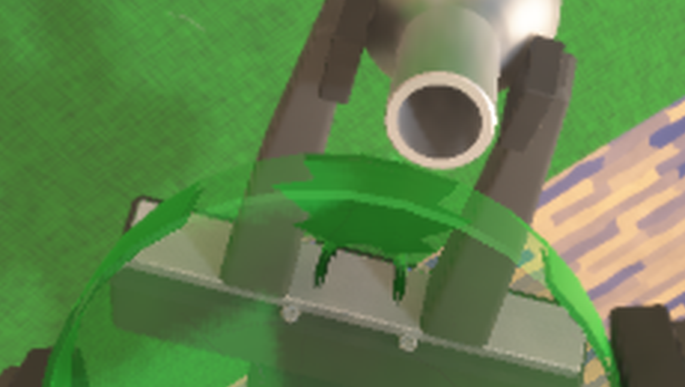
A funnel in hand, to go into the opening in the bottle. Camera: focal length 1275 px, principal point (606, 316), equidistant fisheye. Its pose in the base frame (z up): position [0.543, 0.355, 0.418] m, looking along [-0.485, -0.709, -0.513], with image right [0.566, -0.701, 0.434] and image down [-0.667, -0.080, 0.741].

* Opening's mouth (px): (439, 122)
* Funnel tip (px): (377, 177)
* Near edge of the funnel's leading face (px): (381, 149)
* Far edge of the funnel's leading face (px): (373, 206)
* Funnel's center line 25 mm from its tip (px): (366, 238)
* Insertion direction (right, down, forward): [-0.04, -0.61, 0.79]
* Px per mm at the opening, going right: 5.7
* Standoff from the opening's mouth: 24.9 mm
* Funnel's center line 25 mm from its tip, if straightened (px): (359, 270)
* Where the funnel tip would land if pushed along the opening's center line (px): (392, 103)

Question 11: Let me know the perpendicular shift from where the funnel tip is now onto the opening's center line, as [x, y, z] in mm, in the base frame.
[1.1, -7.8, 4.3]

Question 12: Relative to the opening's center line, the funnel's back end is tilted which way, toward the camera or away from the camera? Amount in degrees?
12° toward

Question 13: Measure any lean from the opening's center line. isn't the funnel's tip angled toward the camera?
no

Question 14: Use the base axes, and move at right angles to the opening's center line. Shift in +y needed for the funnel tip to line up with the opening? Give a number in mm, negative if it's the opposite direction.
-7.8

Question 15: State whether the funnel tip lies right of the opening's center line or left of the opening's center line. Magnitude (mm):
8.7 mm left

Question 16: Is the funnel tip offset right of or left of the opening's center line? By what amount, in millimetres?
8.7 mm left

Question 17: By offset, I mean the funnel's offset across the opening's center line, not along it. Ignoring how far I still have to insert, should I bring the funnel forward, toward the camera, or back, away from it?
I should bring it back.

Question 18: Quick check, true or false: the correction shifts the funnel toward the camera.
False
